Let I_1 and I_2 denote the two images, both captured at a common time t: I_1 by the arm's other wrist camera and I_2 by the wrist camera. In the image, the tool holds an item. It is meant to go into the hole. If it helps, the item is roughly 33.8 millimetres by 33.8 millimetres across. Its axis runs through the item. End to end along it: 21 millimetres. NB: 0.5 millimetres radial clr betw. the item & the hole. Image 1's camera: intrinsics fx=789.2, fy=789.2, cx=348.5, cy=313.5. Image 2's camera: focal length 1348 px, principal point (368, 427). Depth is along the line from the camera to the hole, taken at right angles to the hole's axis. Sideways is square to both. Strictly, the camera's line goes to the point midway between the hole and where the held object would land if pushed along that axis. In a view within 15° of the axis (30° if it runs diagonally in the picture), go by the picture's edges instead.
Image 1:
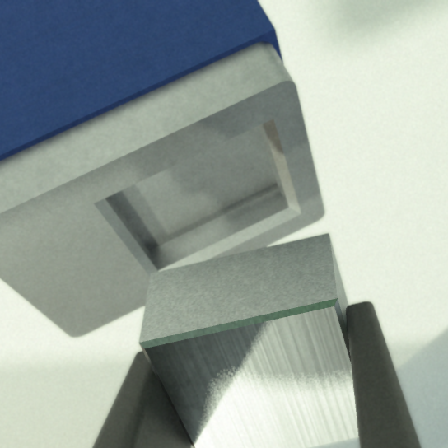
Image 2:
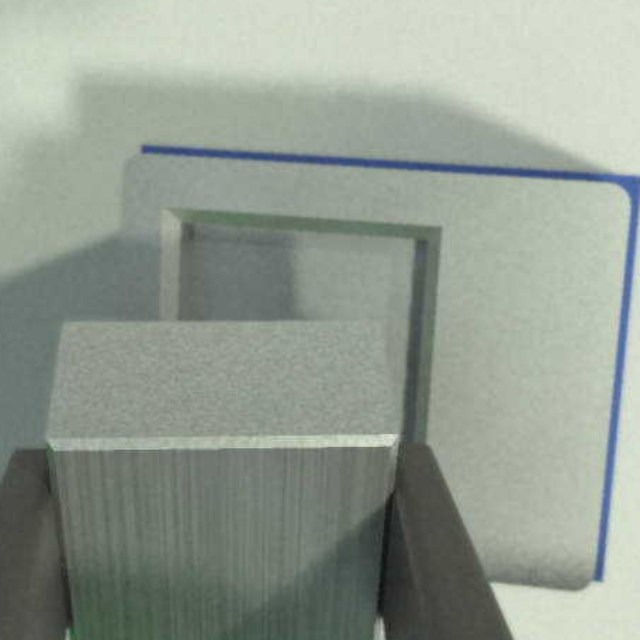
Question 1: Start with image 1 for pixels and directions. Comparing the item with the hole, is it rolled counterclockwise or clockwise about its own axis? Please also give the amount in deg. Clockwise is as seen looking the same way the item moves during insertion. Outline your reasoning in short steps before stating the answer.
Across its leading end, its midline runs from (186, 336) to (344, 301)
Matched to the hole, that would run from (186, 337) to (343, 299)
So it's rolled about 1° clockwise
Answer: clockwise, 1°

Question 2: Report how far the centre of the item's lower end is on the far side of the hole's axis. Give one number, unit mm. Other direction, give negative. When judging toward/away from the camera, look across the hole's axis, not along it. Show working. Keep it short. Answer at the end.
Image 1: leading end at (264, 318), hole at (209, 209)
Image 2: leading end at (224, 438), hole at (292, 359)
Let g be the gap along the axis, d the offset away from image 1's camera, and s the offset to the right in image 1
s ≈ 0.0 mm
In image 1 it looks 23.7 mm out along the axis: 0.84 g + 0.54 d = 23.7
In image 2 it looks 4.7 mm across the axis (down is positive): -0.86 d - 0.51 s = 4.7
Solving: g = 31.7 mm, d = -5.5 mm
Answer: -5.5

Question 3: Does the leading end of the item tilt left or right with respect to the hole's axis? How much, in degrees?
right, 16°

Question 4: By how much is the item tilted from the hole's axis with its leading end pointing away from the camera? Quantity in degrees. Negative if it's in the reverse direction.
29
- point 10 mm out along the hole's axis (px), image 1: (227, 245)
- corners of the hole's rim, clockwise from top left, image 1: (106, 204), (266, 128), (292, 213), (161, 277)
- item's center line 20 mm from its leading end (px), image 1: (265, 390)
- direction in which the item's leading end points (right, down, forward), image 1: [-0.09, -0.63, 0.77]
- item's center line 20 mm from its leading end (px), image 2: (226, 560)
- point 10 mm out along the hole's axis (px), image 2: (274, 368)
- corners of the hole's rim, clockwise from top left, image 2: (176, 222), (426, 240), (408, 495), (167, 469)
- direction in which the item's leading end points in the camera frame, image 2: [-0.09, -0.63, 0.77]
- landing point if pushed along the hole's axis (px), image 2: (290, 398)
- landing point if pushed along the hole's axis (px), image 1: (203, 196)
